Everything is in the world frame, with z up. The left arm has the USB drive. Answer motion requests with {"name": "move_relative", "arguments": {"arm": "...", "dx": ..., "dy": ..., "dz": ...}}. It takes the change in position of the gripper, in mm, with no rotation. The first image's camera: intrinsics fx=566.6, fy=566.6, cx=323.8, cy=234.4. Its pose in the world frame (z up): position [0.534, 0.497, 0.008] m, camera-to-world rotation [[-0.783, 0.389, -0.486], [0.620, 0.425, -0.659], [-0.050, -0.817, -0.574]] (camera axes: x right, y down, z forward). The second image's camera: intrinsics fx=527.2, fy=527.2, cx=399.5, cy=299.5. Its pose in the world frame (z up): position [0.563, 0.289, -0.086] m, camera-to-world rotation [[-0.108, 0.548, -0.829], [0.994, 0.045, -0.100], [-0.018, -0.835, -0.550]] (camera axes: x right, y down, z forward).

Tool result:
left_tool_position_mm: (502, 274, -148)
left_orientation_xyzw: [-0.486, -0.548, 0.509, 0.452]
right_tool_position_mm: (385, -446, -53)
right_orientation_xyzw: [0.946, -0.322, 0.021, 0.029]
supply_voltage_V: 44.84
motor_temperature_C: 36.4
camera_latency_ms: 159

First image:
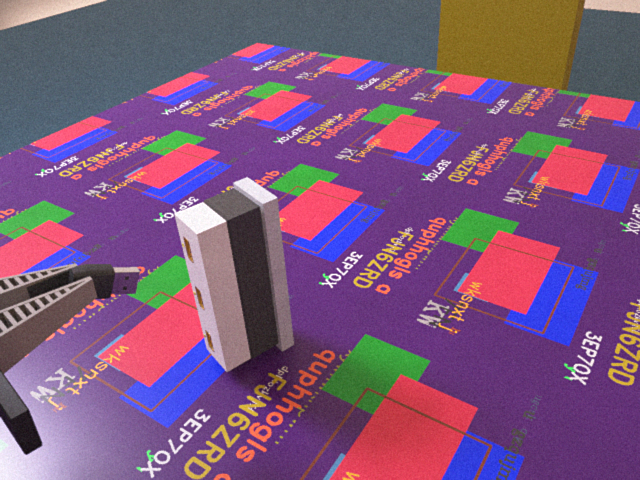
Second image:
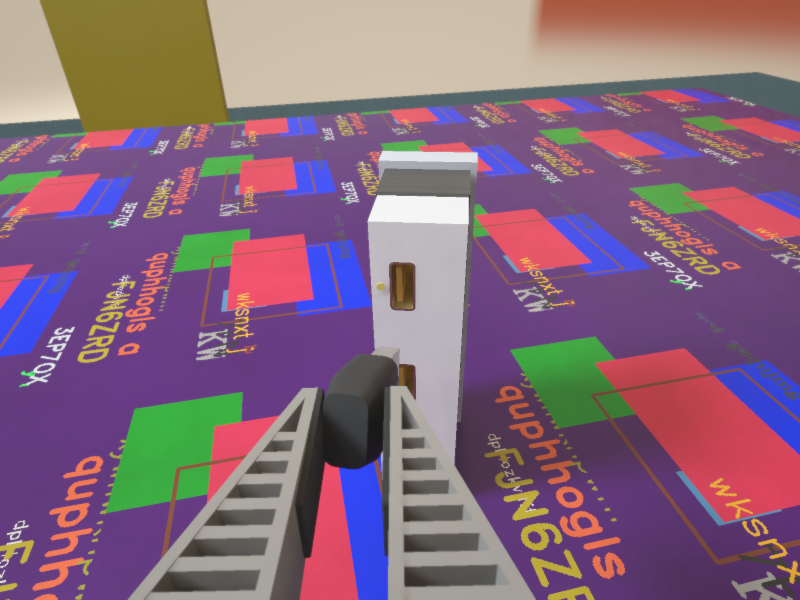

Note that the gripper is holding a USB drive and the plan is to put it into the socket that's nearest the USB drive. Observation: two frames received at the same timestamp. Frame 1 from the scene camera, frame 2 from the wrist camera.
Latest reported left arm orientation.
[-0.486, -0.548, 0.509, 0.452]
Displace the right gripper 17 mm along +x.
{"name": "move_relative", "arguments": {"arm": "right", "dx": 17, "dy": 0, "dz": 0}}
